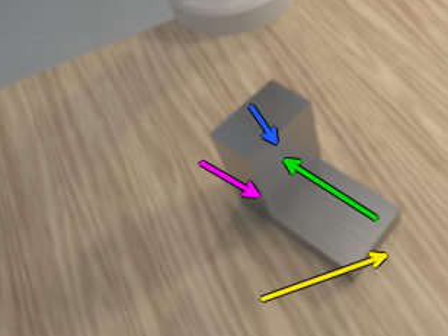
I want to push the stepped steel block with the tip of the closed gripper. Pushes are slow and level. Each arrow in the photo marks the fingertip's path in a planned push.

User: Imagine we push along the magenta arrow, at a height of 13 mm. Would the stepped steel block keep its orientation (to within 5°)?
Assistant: No.
